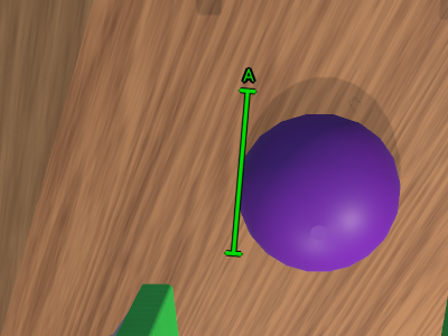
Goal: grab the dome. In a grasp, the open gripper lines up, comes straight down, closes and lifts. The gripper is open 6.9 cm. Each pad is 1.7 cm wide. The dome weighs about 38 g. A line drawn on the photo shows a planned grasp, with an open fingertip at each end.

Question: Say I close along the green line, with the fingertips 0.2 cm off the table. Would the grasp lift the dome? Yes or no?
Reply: No
